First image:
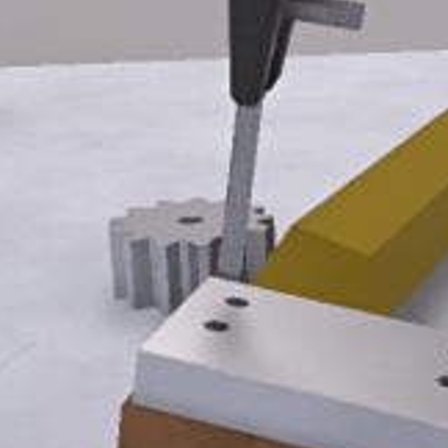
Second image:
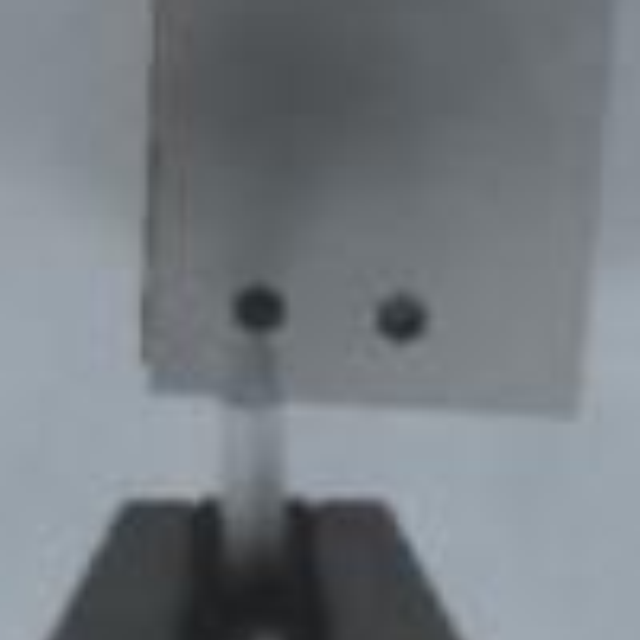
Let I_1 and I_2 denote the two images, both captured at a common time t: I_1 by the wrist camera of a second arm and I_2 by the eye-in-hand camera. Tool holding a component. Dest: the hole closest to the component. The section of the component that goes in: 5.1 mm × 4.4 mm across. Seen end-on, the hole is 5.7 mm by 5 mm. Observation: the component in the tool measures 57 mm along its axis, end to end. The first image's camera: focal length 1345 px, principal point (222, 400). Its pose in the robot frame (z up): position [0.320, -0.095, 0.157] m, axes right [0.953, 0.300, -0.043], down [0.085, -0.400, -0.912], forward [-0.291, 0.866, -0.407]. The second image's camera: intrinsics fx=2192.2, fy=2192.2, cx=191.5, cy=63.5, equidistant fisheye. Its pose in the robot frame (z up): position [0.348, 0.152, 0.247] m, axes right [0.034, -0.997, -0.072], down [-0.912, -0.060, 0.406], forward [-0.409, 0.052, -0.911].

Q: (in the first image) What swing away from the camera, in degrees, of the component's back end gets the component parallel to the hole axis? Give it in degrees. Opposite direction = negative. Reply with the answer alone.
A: 2

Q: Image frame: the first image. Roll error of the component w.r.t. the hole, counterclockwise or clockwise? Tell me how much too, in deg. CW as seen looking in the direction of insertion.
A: Hard to tell from this view: probably between 3° clockwise and 27° counterclockwise. I'd look again from closer, or from another side.

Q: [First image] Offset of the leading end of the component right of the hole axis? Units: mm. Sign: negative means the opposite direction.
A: -2.3

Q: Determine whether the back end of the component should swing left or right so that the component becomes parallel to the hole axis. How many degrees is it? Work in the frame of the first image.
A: 0°

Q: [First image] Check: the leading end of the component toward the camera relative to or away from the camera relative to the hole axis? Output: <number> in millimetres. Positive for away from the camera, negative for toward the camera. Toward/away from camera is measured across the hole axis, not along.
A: 0.8

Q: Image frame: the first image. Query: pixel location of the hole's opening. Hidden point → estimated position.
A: (236, 302)

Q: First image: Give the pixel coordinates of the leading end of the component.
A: (229, 270)

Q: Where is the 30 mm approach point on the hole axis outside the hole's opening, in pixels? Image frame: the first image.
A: (255, 162)

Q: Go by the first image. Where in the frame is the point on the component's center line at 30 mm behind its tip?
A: (246, 128)

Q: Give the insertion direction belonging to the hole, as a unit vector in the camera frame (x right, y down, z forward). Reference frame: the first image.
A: [-0.12, 0.89, 0.45]

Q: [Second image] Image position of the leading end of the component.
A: (253, 357)

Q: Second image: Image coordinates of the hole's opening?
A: (259, 310)

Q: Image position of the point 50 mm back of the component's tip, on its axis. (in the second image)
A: (254, 608)

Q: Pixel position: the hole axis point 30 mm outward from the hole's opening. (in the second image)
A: (246, 434)

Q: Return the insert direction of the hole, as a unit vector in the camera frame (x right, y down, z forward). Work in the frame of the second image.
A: [0.07, -0.25, 0.97]

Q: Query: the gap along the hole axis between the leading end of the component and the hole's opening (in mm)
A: 6.5 mm

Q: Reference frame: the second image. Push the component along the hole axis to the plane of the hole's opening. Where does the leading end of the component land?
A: (256, 332)

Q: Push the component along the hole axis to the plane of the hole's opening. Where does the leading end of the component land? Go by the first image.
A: (226, 299)
